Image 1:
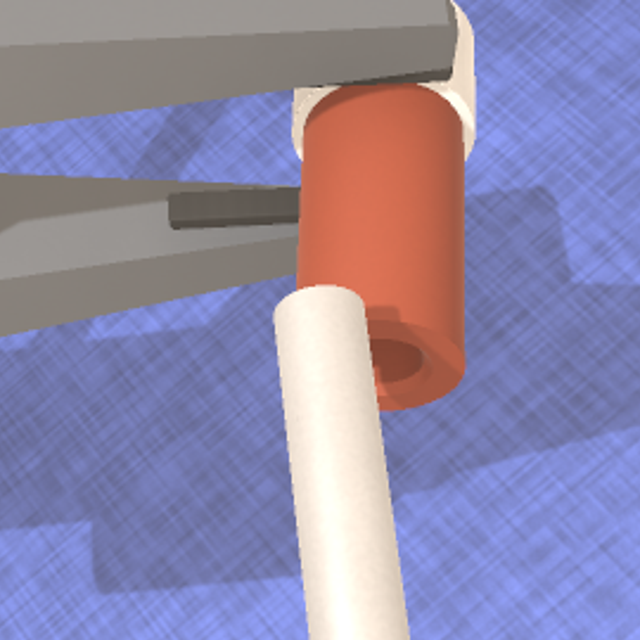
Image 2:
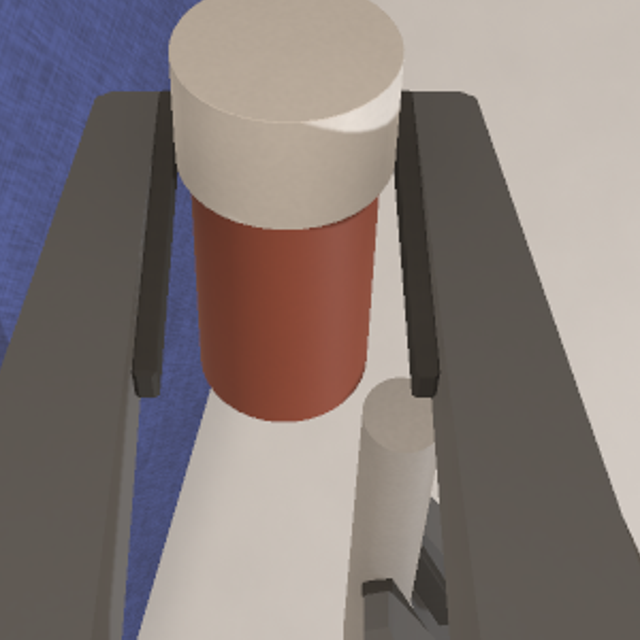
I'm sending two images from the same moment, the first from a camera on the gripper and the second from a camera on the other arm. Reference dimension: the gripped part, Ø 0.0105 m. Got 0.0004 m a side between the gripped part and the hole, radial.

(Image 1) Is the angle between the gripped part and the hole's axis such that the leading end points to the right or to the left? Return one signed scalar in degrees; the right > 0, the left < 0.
-8
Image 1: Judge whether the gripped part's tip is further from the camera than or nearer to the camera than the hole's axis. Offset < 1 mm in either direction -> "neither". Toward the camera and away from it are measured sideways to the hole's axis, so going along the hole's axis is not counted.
Nearer
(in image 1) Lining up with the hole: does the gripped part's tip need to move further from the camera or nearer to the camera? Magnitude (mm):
15.5 mm further
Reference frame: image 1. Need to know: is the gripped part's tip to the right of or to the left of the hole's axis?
Left
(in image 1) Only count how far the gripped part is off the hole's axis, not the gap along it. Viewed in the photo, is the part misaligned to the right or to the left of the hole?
Left
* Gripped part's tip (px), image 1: [319, 312]
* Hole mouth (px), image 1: [378, 368]
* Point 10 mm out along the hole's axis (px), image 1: [377, 439]
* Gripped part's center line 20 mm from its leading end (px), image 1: [338, 467]
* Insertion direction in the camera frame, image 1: [0.03, -0.94, 0.34]
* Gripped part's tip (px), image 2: [403, 414]
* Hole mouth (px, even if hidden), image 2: [283, 352]
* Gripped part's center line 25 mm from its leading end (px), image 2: [391, 499]
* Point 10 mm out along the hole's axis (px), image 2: [283, 398]
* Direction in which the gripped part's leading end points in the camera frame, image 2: [0.00, -0.69, -0.72]
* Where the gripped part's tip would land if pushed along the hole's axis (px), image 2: [404, 403]
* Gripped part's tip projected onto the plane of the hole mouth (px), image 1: [319, 295]
